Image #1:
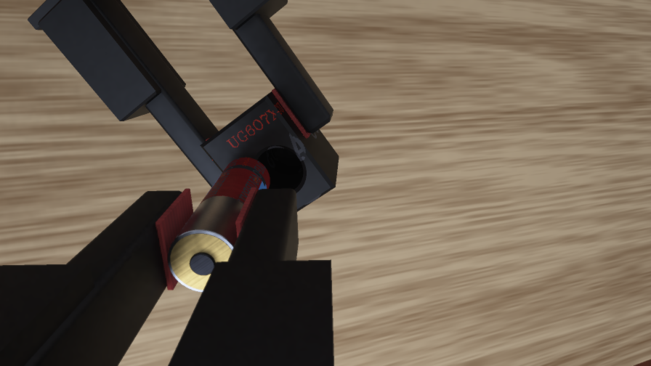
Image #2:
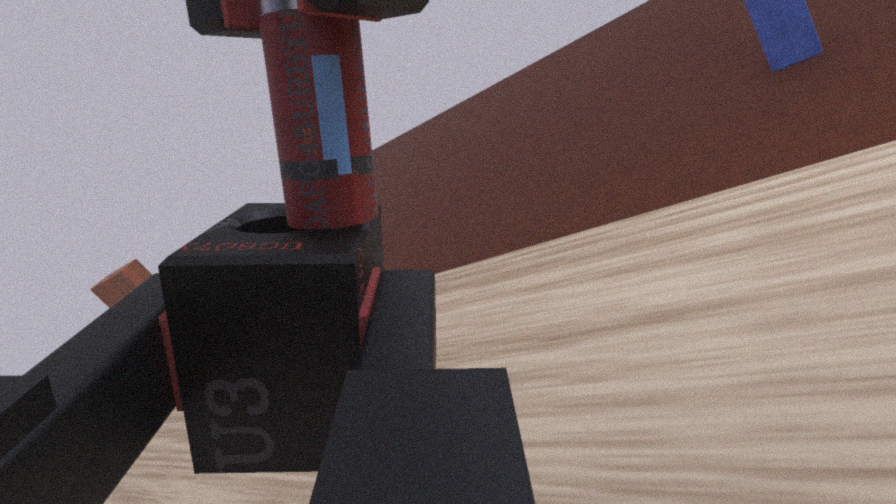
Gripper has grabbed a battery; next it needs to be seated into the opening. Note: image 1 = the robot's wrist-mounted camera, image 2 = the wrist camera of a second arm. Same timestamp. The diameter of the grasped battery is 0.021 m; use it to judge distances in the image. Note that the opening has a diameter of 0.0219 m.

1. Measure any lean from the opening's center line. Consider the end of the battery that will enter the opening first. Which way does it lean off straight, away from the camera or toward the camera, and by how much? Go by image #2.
Toward the camera, 3°
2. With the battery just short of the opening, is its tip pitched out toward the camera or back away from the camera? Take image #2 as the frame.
Out toward the camera
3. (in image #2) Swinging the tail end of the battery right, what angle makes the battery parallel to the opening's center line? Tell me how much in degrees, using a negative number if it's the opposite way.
2
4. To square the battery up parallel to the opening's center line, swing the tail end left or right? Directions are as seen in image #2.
right
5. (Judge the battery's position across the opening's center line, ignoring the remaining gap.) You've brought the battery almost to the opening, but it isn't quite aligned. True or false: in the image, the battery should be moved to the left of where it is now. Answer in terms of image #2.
True
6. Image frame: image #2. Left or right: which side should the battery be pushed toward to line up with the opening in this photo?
left
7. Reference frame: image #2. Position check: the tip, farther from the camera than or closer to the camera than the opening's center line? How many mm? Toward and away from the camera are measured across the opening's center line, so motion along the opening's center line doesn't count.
9 mm closer
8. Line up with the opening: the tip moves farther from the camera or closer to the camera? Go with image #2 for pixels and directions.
farther
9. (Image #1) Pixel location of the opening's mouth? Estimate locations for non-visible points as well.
[278, 172]
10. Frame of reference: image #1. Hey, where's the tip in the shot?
[246, 179]
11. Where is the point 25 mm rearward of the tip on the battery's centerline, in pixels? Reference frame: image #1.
[235, 201]
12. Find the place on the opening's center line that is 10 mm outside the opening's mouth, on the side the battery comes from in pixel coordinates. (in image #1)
[274, 179]
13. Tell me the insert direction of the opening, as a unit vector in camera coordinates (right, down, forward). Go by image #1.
[0.06, -0.35, 0.94]
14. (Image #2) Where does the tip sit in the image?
[333, 220]
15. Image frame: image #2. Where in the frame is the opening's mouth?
[282, 219]
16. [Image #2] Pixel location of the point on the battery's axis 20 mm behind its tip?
[323, 133]
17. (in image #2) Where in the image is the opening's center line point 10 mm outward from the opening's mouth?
[278, 179]
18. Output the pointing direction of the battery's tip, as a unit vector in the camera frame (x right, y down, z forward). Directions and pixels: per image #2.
[0.06, 0.96, 0.26]
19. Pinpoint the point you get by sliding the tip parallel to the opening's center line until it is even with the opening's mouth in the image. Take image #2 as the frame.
[334, 224]
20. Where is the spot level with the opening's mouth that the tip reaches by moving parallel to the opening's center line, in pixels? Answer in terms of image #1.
[247, 178]
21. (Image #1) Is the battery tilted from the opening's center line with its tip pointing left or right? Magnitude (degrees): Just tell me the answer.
4° left
